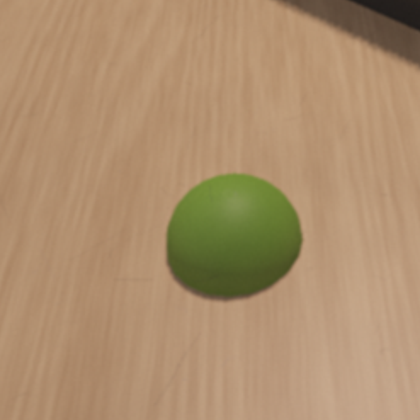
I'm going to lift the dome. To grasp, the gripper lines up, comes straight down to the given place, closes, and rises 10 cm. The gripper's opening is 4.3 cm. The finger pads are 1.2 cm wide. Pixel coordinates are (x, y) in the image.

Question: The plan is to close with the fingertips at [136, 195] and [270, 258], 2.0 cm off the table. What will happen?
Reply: The fingers miss it, and close on air.
